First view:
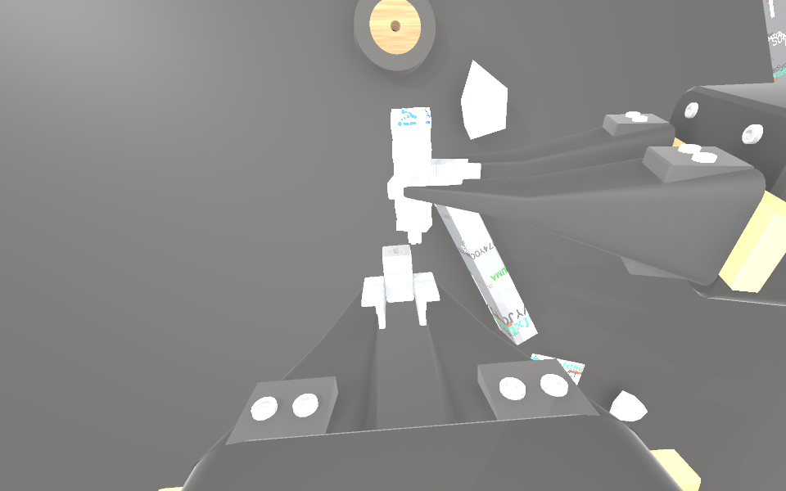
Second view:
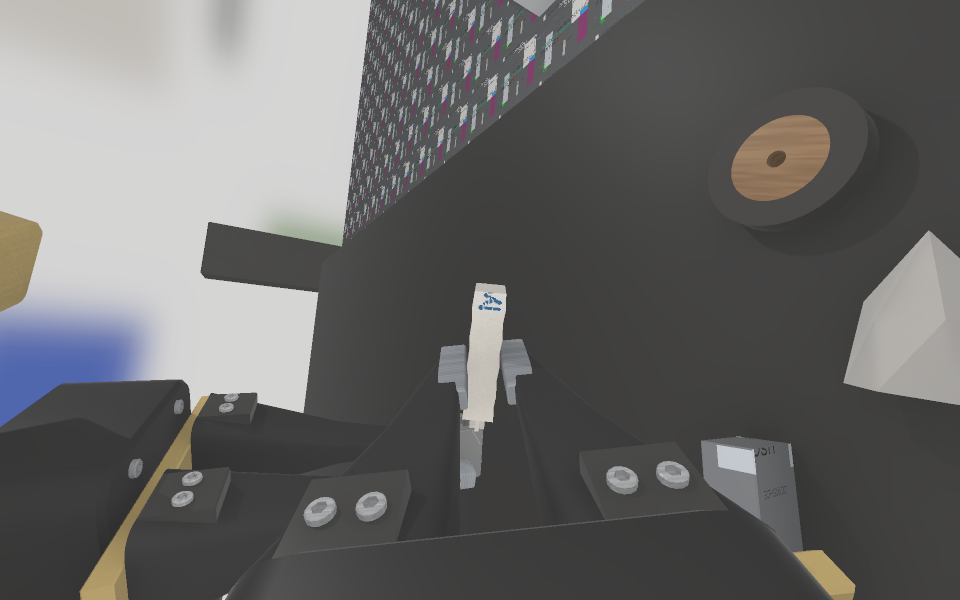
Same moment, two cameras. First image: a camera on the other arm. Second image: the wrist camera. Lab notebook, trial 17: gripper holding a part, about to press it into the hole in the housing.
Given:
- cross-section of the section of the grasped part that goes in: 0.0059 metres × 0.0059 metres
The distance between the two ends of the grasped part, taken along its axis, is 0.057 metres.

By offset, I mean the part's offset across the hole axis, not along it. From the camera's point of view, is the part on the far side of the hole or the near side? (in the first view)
The far side
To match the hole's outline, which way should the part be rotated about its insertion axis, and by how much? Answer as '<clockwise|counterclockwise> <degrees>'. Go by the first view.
counterclockwise 22
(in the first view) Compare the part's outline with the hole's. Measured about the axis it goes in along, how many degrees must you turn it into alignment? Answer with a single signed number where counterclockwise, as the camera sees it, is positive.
+22 degrees
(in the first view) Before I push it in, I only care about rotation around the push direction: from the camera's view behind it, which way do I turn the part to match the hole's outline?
Counterclockwise
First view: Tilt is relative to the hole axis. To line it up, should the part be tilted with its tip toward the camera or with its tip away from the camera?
Tilt it 2° with its tip away from the camera.
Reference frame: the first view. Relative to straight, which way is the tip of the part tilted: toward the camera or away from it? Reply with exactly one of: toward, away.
toward
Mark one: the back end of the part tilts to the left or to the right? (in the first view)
right
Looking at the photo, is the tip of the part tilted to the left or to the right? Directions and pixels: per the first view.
To the left.
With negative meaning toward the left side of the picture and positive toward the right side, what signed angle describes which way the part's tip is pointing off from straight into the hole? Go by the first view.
-2°
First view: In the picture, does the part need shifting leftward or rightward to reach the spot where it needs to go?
It needs shifting leftward.
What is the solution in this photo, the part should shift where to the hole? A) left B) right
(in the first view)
A
